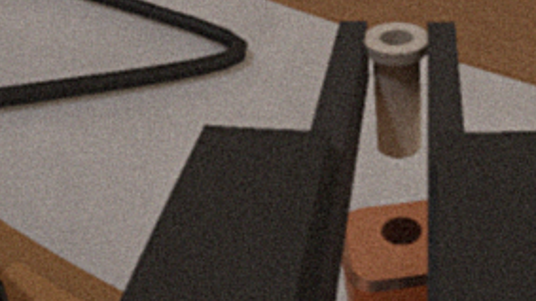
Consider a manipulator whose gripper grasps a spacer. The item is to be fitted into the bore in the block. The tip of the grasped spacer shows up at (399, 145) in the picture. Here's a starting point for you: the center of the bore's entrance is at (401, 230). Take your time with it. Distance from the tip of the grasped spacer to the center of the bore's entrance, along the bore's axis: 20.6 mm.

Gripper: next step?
It's lined up and straight, so slide it straight in.
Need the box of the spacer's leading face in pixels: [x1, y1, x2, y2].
[377, 132, 421, 158]
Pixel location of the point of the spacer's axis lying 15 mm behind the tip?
(397, 68)
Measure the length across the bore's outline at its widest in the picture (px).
42
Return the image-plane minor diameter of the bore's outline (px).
29
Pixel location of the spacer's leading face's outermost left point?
(377, 145)
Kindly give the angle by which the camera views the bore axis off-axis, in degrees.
44
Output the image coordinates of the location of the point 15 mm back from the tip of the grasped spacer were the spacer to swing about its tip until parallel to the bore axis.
(397, 68)
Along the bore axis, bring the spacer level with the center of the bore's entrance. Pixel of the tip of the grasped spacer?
(401, 230)
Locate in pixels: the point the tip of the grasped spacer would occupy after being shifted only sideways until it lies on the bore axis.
(399, 145)
